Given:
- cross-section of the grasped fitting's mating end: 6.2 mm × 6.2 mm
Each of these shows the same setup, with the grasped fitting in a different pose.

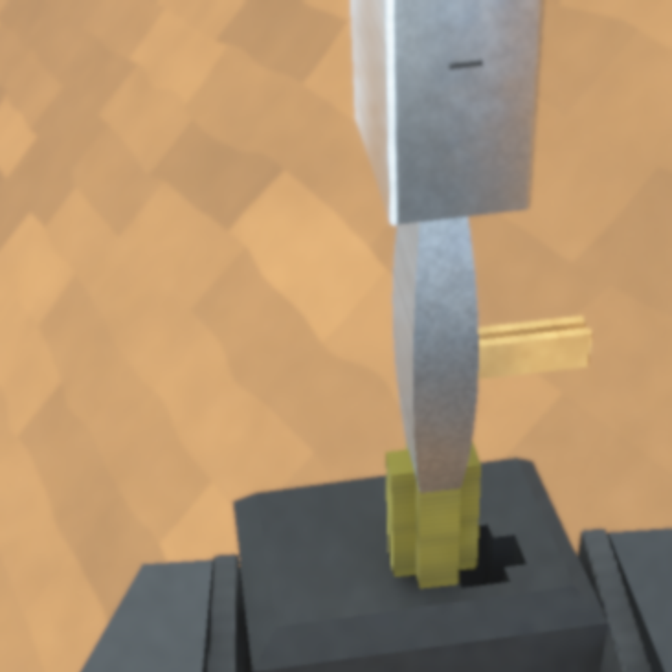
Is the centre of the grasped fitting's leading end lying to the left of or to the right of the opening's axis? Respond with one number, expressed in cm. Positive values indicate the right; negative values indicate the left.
-0.32
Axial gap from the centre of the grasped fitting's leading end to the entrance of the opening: 0.07 cm

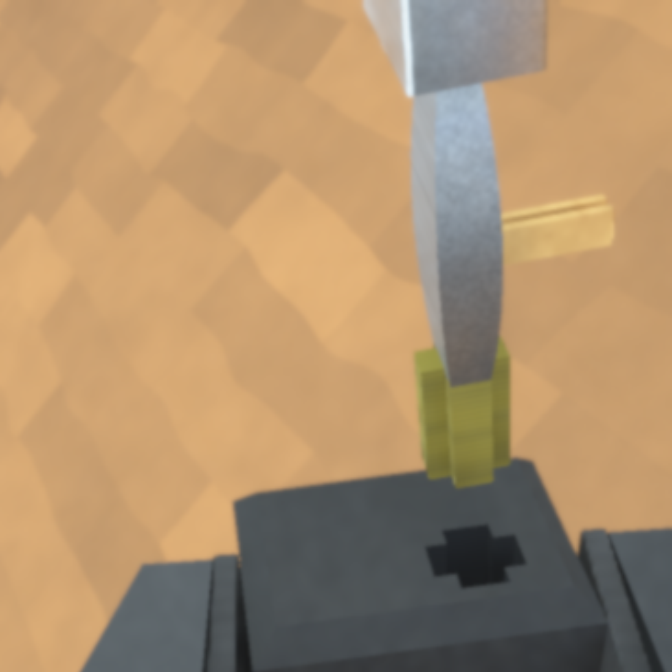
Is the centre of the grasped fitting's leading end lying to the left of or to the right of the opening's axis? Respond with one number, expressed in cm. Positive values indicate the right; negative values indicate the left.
-0.10
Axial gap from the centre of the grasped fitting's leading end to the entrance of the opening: 0.56 cm

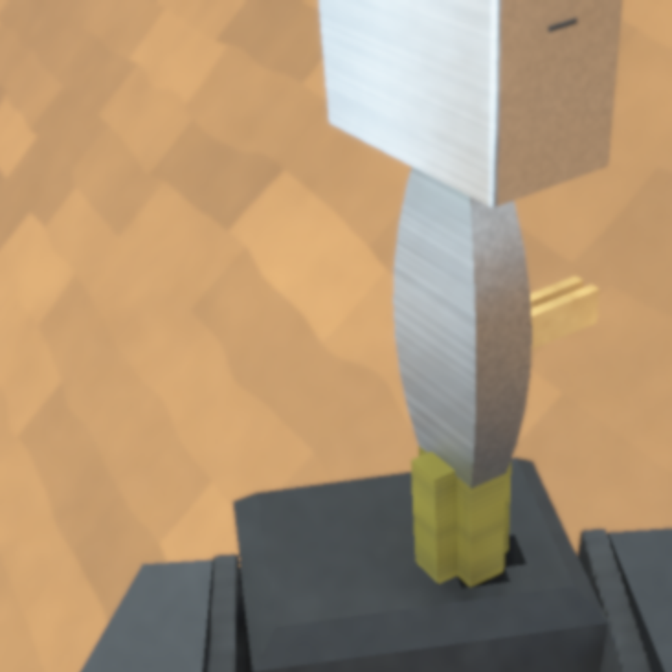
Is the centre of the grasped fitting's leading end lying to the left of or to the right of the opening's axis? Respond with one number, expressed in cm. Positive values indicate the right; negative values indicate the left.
-0.10
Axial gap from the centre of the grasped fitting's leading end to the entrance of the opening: 0.21 cm

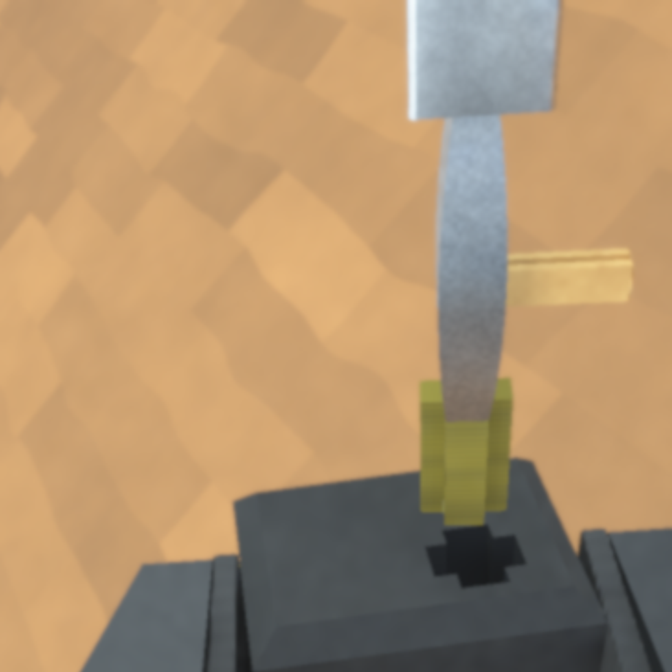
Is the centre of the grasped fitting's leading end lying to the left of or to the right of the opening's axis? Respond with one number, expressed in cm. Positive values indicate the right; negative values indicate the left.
-0.11
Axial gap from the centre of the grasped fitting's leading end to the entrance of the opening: 0.47 cm

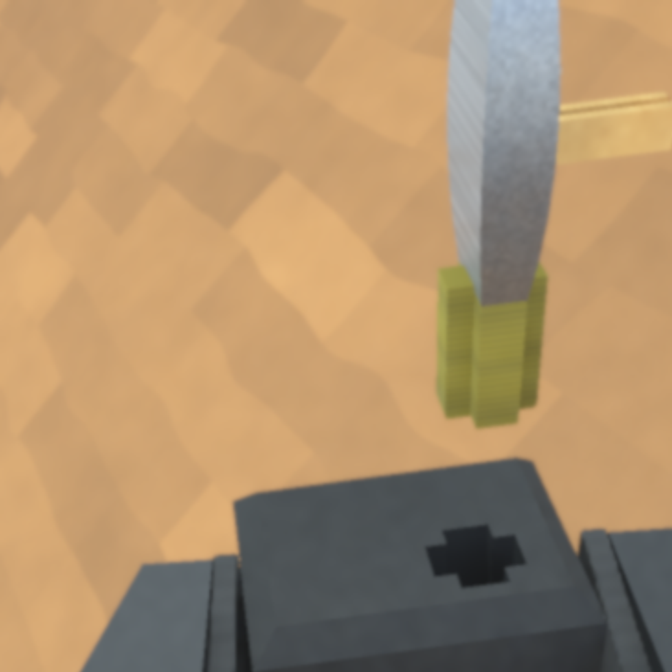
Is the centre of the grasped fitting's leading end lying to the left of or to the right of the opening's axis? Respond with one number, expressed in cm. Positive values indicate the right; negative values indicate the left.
0.03
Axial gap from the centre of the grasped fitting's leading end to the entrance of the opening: 1.35 cm

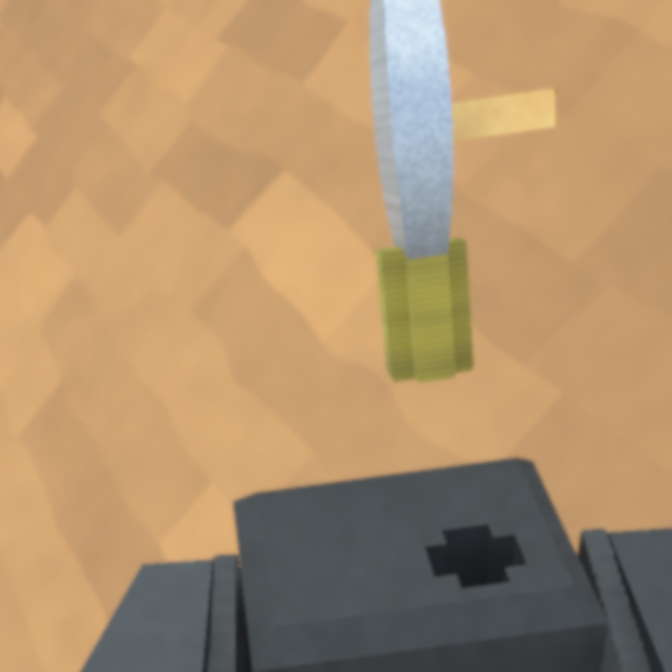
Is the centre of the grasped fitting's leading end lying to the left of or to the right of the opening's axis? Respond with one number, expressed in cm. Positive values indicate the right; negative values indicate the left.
-0.37
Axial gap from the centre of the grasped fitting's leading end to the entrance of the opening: 1.02 cm
